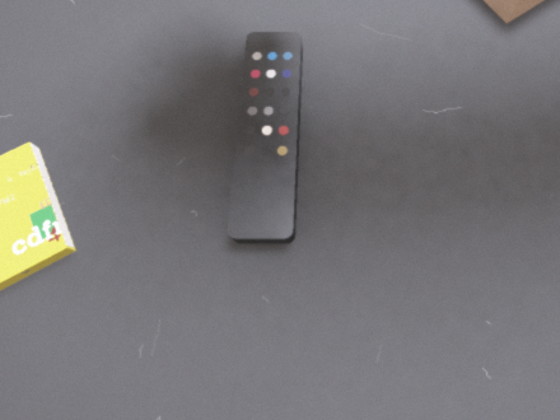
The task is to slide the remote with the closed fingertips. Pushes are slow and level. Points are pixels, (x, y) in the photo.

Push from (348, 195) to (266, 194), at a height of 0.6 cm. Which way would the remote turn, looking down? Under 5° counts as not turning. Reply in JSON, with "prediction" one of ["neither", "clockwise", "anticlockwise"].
{"prediction": "clockwise"}

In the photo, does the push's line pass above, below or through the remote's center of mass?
Below it

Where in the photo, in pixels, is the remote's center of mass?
(269, 130)

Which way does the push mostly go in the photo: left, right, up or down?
left
